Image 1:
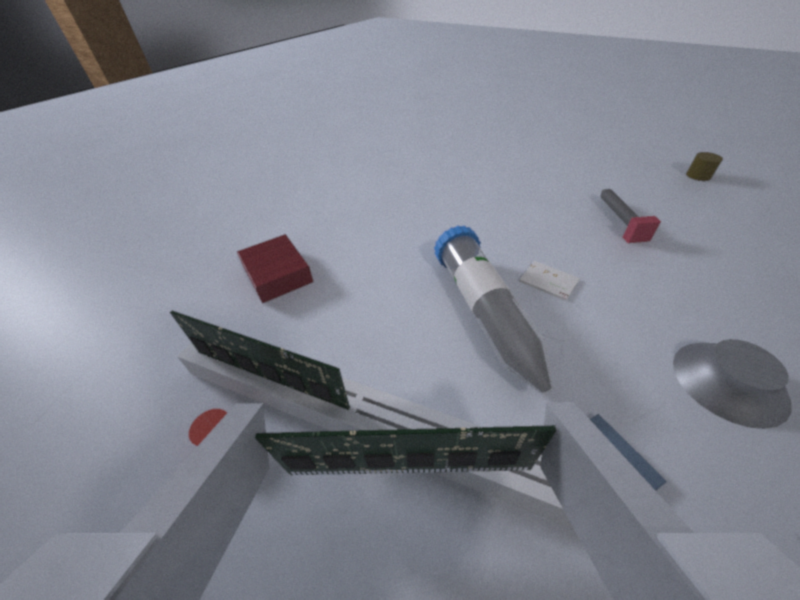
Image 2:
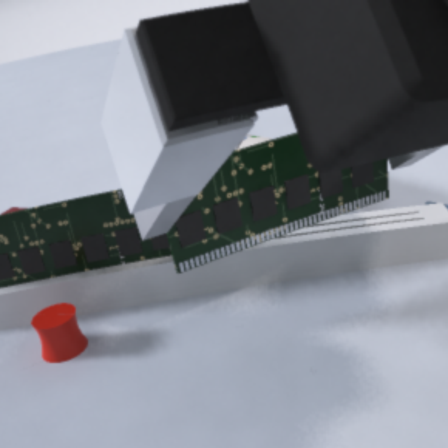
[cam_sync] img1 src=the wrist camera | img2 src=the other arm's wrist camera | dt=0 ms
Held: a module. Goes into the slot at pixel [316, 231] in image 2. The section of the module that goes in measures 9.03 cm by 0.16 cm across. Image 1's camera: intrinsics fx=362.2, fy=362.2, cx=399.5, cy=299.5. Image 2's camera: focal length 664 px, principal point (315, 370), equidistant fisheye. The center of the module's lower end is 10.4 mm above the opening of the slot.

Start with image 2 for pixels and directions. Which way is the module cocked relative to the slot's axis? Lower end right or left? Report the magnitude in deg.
right, 0.2 degrees

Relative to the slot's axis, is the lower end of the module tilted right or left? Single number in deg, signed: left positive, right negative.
-0.2

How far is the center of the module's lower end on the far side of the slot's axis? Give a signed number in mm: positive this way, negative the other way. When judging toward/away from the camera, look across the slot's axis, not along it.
-19.9

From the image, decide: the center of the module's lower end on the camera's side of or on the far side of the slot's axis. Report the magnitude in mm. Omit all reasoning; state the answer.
camera's side, 19.9 mm

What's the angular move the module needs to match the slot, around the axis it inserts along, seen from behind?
22.3 degrees clockwise

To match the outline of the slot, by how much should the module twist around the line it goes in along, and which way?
Clockwise, 22.3°.

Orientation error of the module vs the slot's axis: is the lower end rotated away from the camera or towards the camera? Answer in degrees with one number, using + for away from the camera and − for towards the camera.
3.1

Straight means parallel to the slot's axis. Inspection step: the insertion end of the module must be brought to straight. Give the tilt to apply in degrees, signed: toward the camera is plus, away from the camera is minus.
3.1°
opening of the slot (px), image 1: (451, 446)
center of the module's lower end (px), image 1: (408, 470)
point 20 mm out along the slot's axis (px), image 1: (455, 425)
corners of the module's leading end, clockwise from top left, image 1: (296, 470), (523, 466), (524, 470), (295, 475)
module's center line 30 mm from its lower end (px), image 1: (403, 440)
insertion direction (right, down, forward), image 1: [0.04, 0.70, 0.71]
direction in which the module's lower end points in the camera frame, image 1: [0.06, 0.67, 0.74]
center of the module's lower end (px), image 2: (289, 232)
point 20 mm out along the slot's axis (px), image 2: (311, 186)
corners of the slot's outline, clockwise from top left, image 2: (210, 247), (419, 217), (420, 219), (210, 249)
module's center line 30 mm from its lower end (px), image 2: (279, 157)
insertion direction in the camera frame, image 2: [0.09, 0.79, 0.60]
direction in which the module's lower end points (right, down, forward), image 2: [0.09, 0.76, 0.64]
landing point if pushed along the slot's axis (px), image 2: (292, 256)
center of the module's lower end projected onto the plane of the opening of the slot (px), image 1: (408, 480)
